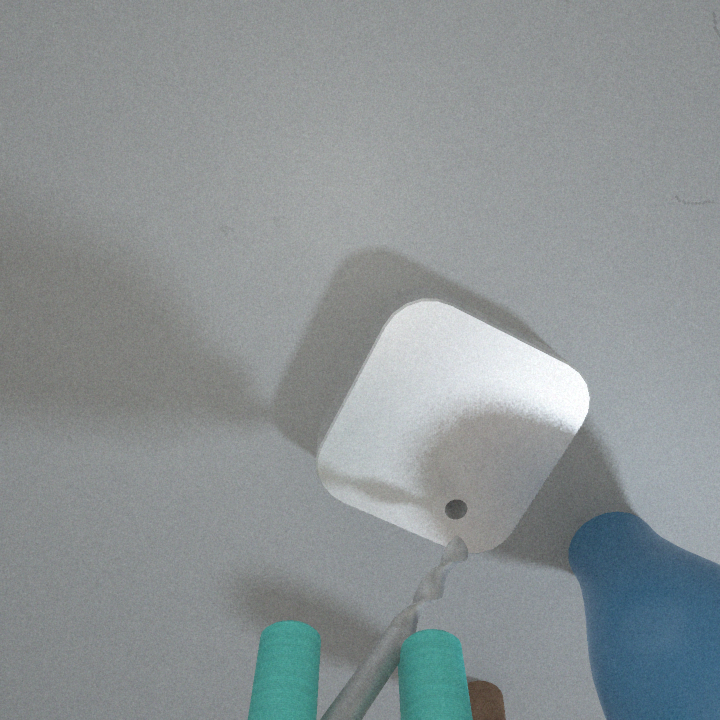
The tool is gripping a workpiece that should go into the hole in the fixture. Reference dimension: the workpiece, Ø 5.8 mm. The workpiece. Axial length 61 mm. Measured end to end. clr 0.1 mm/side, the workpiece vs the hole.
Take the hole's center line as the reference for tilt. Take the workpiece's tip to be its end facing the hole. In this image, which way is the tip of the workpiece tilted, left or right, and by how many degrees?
Right, 33 degrees
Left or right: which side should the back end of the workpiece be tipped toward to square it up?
Right
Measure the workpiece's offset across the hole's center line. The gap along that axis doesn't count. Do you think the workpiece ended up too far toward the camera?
No
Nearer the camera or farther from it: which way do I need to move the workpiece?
Nearer the camera.
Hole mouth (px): (456, 509)
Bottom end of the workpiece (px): (461, 545)
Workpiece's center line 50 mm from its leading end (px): (354, 700)
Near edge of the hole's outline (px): (452, 500)
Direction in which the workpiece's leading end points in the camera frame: [0.53, -0.31, 0.79]
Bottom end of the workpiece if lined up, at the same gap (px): (463, 531)
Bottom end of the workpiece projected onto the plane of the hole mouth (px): (454, 522)
